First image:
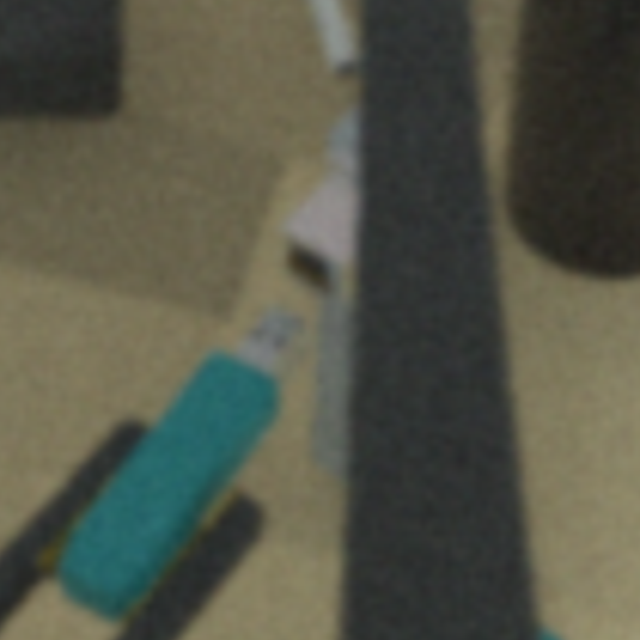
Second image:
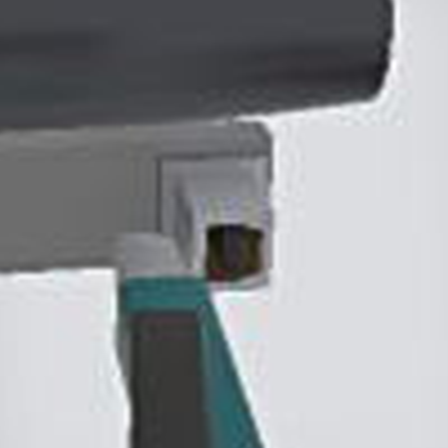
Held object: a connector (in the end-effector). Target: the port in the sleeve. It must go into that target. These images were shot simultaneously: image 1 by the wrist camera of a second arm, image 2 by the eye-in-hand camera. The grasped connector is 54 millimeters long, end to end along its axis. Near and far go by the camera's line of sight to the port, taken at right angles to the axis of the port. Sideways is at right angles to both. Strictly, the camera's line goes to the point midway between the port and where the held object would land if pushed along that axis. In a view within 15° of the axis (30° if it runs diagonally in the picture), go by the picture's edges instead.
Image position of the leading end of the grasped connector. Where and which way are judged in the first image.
[288, 325]
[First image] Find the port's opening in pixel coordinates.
[310, 268]
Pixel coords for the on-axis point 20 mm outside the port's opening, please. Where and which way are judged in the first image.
[222, 356]
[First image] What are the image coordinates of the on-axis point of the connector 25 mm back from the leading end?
[198, 446]
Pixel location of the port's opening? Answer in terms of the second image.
[233, 253]
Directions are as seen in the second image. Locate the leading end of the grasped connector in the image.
[143, 258]
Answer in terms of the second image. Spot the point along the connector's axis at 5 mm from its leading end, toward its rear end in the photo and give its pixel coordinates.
[150, 281]
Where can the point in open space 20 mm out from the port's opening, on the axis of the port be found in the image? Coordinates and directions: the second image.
[270, 327]
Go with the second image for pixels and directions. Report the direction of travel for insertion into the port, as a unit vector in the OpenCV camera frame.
[-0.13, -0.53, 0.84]
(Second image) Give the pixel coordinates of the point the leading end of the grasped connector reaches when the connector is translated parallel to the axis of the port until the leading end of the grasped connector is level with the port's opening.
[139, 248]
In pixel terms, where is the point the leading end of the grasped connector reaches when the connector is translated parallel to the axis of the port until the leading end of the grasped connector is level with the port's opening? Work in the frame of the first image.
[300, 313]
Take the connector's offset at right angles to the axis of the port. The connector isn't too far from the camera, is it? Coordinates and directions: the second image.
No, it isn't.
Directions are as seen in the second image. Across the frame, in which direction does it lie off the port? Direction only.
left
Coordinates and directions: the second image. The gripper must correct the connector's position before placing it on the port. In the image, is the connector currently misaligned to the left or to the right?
To the left
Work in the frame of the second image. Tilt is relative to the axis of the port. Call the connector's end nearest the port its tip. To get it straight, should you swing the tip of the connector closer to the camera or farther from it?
farther
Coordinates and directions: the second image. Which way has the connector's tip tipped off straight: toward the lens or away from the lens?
Toward the lens, by 7°.
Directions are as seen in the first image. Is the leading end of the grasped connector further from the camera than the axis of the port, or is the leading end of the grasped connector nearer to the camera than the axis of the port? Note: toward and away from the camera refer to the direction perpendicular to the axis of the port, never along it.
Further
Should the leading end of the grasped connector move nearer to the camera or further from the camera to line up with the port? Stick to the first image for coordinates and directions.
Nearer
